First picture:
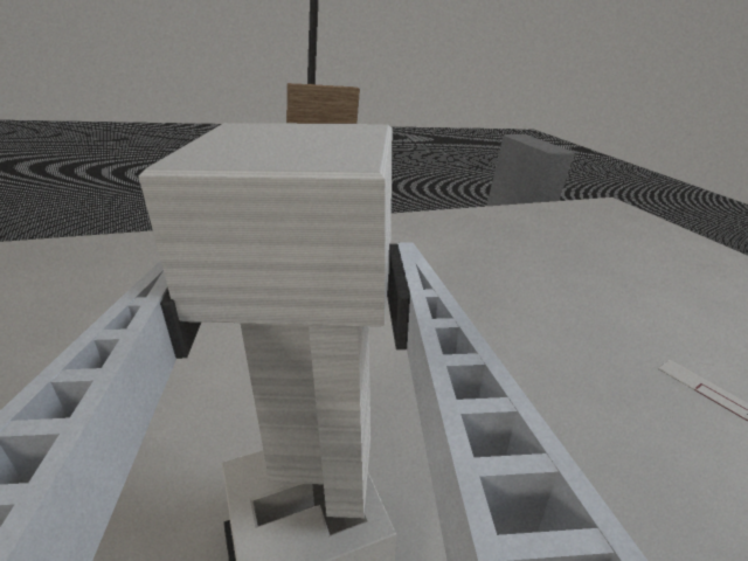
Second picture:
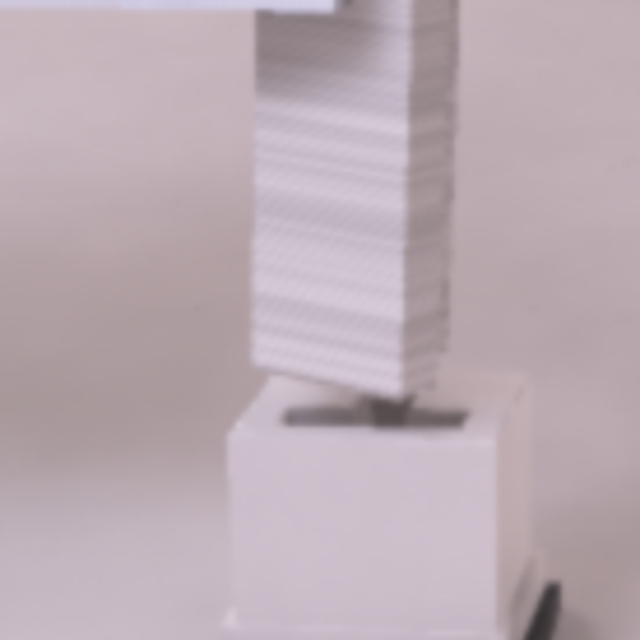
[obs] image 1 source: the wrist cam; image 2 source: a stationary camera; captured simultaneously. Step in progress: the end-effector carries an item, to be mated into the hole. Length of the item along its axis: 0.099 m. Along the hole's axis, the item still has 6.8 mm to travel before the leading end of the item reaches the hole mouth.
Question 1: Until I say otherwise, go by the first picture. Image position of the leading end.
(320, 474)

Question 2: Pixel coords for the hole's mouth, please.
(303, 495)

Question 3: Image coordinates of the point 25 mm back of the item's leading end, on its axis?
(314, 414)

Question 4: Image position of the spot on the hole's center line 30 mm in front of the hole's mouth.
(295, 428)

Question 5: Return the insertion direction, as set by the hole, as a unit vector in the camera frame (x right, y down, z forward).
[-0.02, 0.84, 0.54]

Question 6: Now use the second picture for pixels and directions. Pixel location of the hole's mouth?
(383, 402)

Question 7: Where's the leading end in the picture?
(377, 370)

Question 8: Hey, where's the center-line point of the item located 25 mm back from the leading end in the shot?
(381, 215)

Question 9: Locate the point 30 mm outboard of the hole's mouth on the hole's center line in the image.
(379, 219)

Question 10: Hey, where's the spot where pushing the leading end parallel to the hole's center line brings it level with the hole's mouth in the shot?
(378, 412)

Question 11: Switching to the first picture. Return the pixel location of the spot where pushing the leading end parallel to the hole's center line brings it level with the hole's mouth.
(321, 488)

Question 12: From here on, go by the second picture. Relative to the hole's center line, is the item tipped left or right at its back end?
Right

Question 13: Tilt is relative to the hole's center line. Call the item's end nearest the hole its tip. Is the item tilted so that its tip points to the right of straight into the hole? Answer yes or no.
no

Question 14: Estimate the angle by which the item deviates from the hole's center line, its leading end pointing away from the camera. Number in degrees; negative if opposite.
0

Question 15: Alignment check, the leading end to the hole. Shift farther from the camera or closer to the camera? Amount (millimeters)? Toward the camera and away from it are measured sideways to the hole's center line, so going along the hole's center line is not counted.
5.8 mm farther

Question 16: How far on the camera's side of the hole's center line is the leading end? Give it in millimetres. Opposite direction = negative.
5.8

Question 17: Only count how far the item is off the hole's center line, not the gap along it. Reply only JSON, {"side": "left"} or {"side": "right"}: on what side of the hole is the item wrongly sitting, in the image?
{"side": "left"}

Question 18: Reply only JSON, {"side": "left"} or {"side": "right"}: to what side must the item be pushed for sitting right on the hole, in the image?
{"side": "right"}

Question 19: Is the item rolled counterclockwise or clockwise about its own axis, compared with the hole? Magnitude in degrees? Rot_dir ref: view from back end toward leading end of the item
25° clockwise

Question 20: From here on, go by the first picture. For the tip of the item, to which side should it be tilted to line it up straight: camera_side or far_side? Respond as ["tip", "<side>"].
["tip", "far_side"]

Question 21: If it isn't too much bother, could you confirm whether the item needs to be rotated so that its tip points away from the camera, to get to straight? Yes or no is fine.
Yes
